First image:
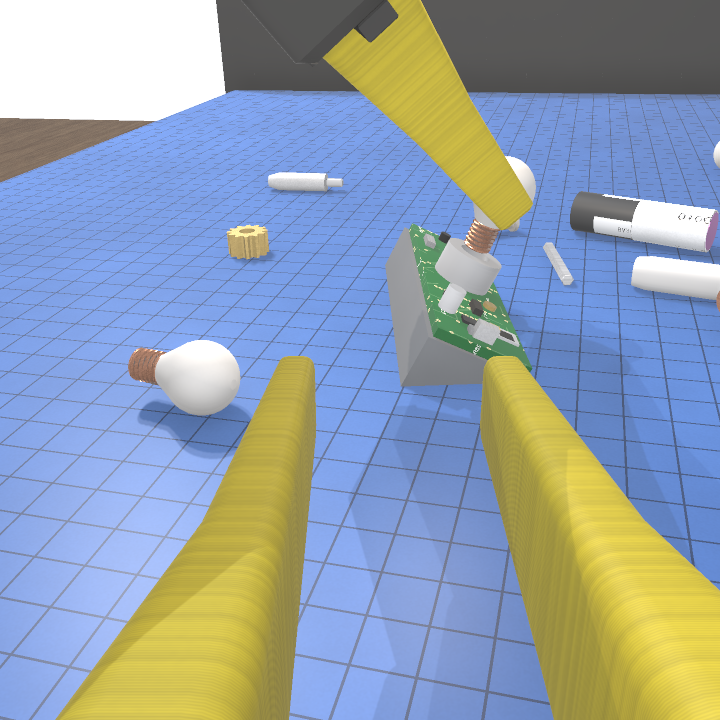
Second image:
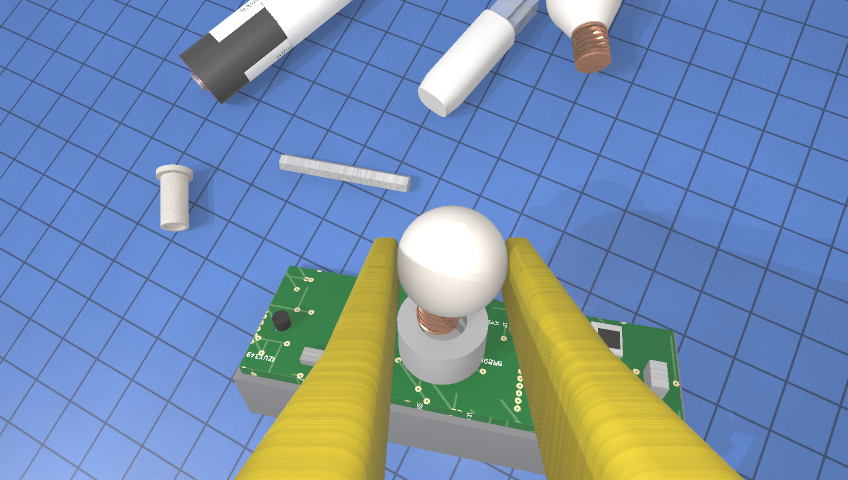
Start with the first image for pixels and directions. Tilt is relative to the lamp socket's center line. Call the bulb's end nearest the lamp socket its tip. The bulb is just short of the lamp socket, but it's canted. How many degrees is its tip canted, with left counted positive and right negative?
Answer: -4°
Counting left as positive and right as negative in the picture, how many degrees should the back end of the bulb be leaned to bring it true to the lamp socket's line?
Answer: -4°
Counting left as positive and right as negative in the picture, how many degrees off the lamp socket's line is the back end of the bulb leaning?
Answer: 4°
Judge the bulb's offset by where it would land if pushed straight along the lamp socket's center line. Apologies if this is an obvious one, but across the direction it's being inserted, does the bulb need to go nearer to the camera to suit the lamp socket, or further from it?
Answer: nearer
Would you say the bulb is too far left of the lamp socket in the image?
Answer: Yes
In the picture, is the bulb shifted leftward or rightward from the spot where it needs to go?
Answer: It's shifted leftward.
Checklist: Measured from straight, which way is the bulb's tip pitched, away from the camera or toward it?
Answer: The tip is pitched 9° away from the camera.
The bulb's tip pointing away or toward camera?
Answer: away
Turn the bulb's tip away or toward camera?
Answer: toward
